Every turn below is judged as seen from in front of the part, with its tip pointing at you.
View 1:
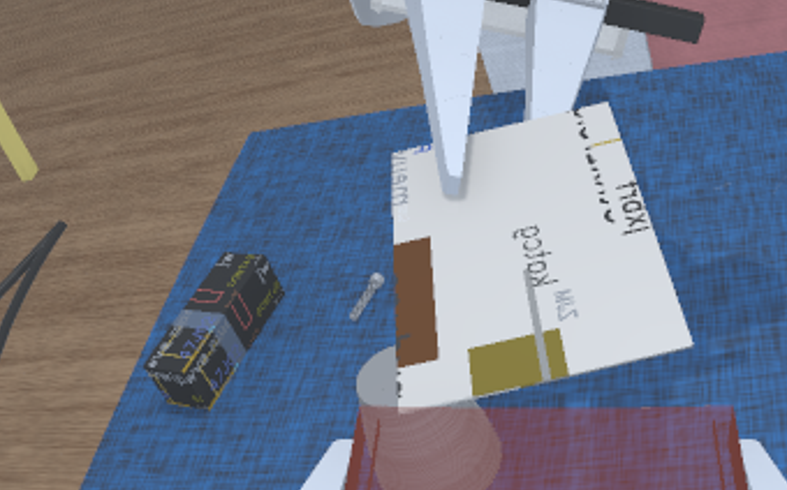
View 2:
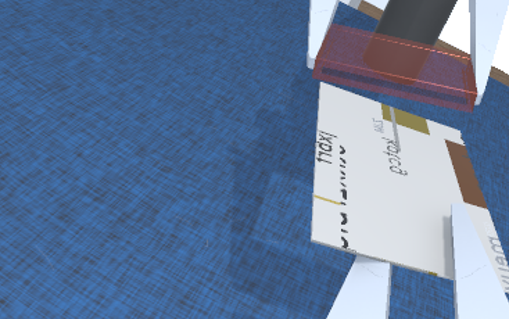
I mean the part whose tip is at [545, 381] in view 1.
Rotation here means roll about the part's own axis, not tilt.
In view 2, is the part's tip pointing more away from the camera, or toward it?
Away

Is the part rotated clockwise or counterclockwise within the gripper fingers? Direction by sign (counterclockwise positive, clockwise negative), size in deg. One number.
24

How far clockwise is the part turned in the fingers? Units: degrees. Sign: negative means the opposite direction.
-24
